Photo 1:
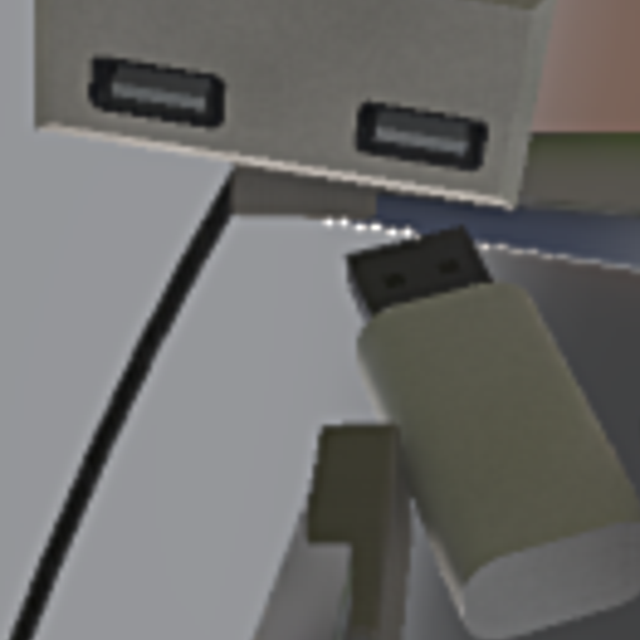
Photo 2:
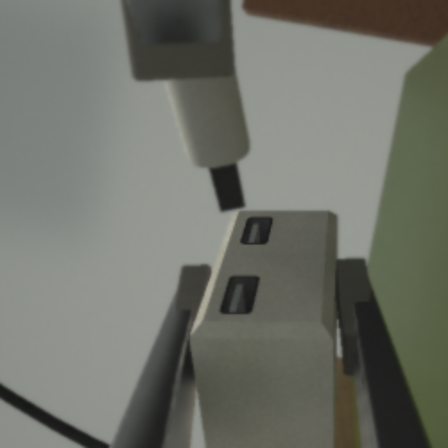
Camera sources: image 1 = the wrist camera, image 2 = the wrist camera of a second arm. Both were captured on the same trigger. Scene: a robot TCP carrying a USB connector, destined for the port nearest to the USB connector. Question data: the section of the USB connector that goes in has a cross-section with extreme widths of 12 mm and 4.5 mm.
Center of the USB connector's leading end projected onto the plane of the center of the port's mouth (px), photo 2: (239, 294)
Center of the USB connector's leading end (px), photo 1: (406, 256)
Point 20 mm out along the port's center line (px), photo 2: (231, 202)
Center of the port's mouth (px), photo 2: (240, 294)
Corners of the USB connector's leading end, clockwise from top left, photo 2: (213, 168), (237, 163), (246, 208), (220, 213)
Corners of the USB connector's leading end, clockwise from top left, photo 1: (343, 252), (464, 223), (467, 259), (348, 289)
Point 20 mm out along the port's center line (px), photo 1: (409, 238)
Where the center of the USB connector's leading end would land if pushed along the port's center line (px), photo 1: (420, 138)

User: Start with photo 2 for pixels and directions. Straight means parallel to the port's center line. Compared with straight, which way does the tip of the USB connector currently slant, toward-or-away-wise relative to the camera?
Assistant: Away from the camera
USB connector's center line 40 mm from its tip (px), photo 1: (547, 550)
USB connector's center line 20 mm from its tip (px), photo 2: (206, 95)

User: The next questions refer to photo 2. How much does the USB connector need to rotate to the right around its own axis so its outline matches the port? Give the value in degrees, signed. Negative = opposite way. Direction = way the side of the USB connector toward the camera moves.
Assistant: -13

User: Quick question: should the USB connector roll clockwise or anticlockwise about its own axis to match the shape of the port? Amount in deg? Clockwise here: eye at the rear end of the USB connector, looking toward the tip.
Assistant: Clockwise, 13 degrees
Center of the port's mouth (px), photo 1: (421, 137)

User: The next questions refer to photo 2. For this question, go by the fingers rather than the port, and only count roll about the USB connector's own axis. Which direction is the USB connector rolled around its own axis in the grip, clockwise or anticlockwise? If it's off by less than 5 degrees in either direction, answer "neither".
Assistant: neither

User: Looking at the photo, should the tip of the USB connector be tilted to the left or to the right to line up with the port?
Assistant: To the left.
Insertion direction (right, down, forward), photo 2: [0.03, 0.86, 0.52]
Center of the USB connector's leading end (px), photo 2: (229, 187)
